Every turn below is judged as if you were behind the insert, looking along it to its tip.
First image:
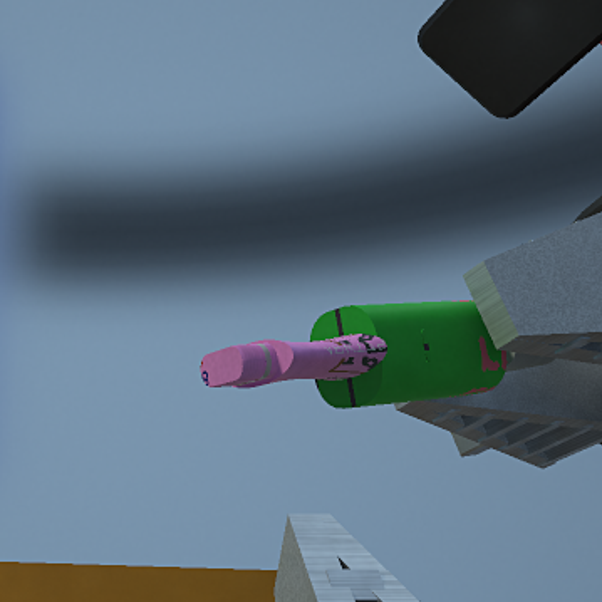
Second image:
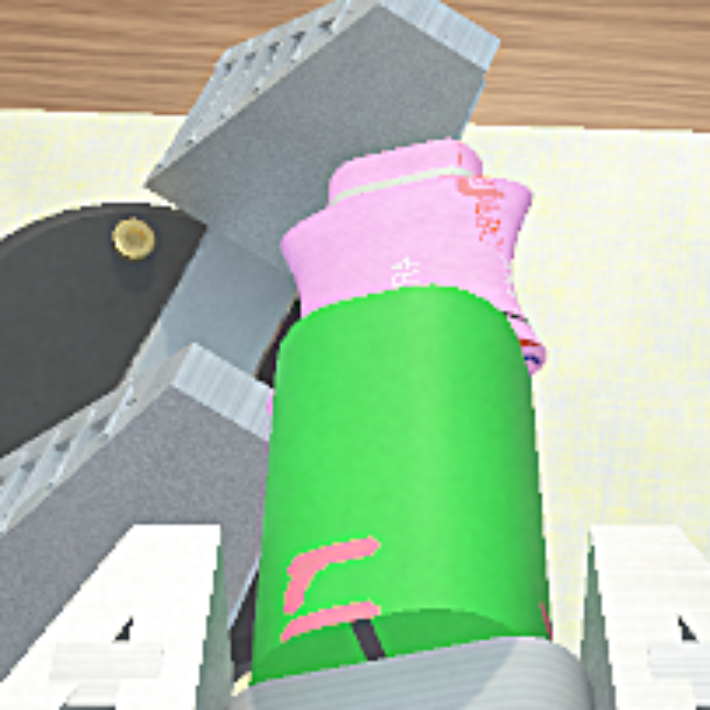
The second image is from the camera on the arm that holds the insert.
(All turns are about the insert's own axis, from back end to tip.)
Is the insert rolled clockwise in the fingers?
no

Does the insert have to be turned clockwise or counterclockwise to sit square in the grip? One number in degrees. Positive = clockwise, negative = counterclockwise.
16
